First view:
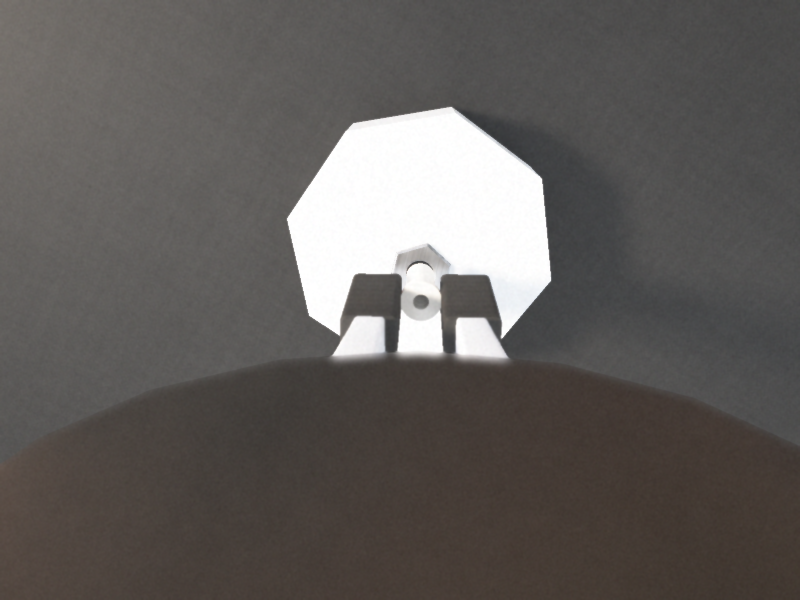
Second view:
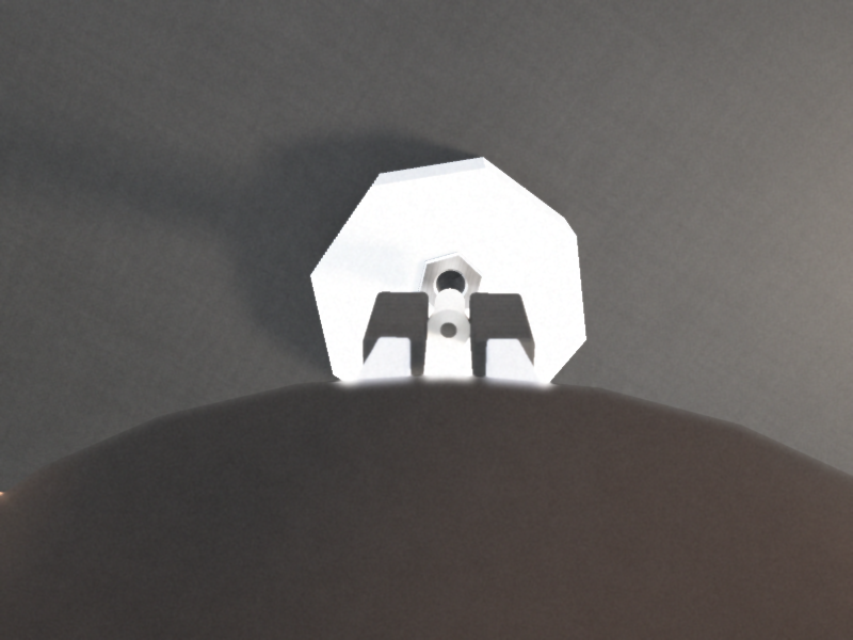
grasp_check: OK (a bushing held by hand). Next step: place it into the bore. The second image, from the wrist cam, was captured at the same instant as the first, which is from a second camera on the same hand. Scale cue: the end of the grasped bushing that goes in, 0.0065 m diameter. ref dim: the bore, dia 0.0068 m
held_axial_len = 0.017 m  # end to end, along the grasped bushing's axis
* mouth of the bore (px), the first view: (419, 274)
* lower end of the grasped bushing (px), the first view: (420, 276)
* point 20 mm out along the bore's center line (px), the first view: (419, 303)
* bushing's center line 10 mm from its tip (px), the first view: (420, 291)
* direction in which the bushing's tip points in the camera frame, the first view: [0.01, -0.35, 0.94]
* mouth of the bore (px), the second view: (450, 285)
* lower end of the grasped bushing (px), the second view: (449, 302)
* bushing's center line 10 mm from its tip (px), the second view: (449, 318)
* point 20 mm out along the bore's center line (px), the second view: (449, 315)
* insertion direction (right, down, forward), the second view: [0.03, -0.35, 0.94]
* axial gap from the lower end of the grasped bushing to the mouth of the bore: 7 mm
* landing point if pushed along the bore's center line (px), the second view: (450, 292)
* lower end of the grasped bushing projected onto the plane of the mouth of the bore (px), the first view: (420, 267)

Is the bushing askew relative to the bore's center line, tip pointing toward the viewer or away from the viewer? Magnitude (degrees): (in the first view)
0 degrees

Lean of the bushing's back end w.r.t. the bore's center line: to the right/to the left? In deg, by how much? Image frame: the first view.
0 degrees

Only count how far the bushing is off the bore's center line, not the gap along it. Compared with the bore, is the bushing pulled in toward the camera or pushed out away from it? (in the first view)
Pulled in

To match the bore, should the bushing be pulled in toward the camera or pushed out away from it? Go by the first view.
Pushed out
